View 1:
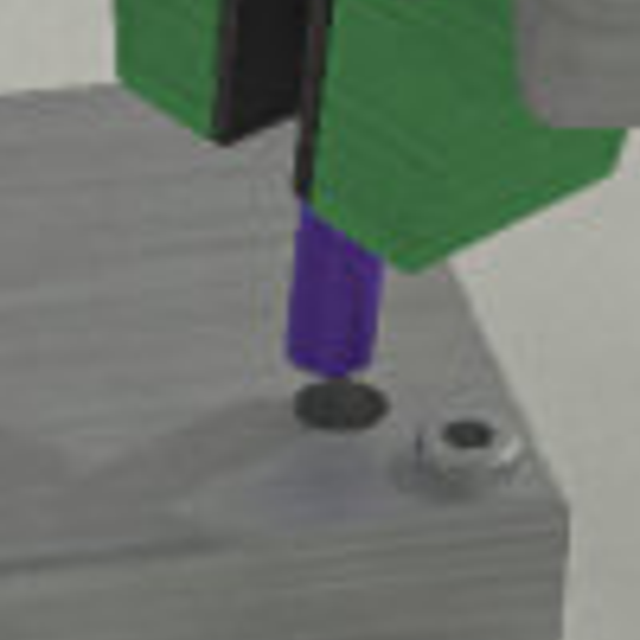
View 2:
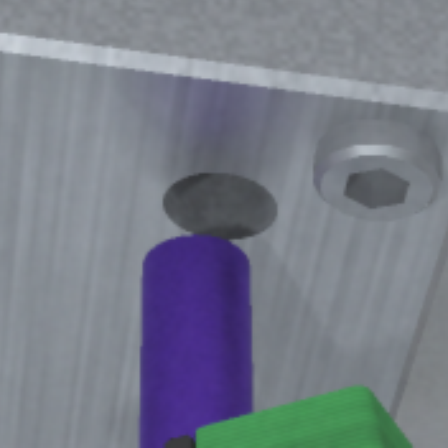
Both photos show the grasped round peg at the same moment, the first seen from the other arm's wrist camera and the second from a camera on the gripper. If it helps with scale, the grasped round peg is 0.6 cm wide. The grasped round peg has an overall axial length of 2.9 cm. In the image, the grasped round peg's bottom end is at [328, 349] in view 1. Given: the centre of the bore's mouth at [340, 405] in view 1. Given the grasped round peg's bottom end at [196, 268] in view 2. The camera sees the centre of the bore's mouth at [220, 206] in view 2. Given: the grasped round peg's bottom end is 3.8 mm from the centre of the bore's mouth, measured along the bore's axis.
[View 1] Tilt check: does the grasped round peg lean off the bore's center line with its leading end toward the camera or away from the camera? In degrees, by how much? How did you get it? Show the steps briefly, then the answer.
If it were straight, the grasped round peg would be seen about 57° from end-on
It's seen about 53° from end-on
Its rear end leans 57 - 53 = 4° toward the camera, so its leading end points away from the camera
Final answer: away, 4°
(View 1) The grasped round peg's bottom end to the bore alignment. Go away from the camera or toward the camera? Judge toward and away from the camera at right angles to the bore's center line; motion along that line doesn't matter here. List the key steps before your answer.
View 1: leading end at [328, 349], bore at [340, 405]
View 2: leading end at [196, 268], bore at [220, 206]
Let g be the gap along the axis, d the offset away from view 1's camera, and s the offset to the right in view 1
s ≈ -0.8 mm
In view 1 it looks 3.6 mm out along the axis: 0.83 g + 0.56 d = 3.6
In view 2 it looks -1.0 mm across the axis (right is positive): -0.96 d + 0.29 s = -1.0
Solving: g = 3.8 mm, d = 0.8 mm
Final answer: toward
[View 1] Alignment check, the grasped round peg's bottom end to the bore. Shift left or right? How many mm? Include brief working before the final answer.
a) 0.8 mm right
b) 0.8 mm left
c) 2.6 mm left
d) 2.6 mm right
Leading end at [328, 349], bore at [340, 405]
Gap along the axis ≈ 3.8 mm
Pushed straight in, it lands at [327, 398]
Its miss has a component of 12.4 px left
Scale that way ≈ 15.12 px/mm
Offset = 12.4 / 15.12 = 0.8 mm
Final answer: a
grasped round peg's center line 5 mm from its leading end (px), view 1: [336, 288]
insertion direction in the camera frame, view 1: [0.03, 0.79, 0.61]
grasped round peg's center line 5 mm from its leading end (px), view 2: [196, 344]
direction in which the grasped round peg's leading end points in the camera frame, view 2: [0.00, -0.67, 0.75]
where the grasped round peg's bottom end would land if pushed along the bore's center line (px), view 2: [202, 210]
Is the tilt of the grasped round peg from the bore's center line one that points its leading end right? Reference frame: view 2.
no
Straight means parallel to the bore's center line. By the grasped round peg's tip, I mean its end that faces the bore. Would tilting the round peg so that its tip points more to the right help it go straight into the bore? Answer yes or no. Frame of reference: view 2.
yes
